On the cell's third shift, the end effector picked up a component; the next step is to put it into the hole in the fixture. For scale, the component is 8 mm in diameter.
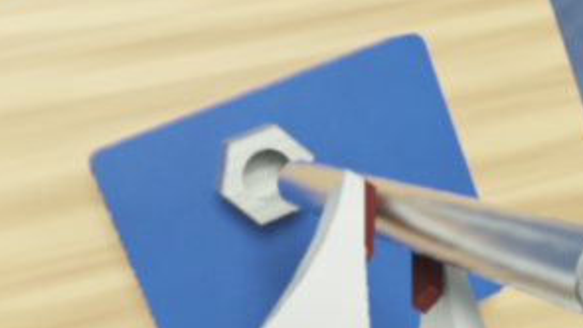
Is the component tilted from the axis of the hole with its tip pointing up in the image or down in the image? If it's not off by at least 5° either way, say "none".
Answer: none
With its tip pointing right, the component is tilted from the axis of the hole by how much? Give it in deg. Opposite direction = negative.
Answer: -3
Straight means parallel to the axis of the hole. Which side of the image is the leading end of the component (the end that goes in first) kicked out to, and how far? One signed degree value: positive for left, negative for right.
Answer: 3°
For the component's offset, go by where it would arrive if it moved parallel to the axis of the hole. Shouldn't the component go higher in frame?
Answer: No
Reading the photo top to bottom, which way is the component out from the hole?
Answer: Toward the top
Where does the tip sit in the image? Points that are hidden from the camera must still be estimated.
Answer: (300, 183)
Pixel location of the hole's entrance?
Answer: (268, 175)
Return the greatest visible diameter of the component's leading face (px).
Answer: 48
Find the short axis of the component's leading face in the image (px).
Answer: 46
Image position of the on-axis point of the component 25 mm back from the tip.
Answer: (348, 197)
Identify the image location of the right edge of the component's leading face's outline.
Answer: (322, 182)
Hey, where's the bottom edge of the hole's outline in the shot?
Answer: (269, 202)
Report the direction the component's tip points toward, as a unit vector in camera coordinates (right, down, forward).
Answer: [-0.35, -0.11, 0.93]
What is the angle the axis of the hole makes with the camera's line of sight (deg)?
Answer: 13
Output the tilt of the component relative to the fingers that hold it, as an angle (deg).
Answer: 34
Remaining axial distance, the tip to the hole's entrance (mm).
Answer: Unclear from nearly end-on: about 16 to 40 mm. A side view would settle it.
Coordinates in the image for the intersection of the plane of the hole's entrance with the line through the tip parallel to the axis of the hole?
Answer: (261, 171)
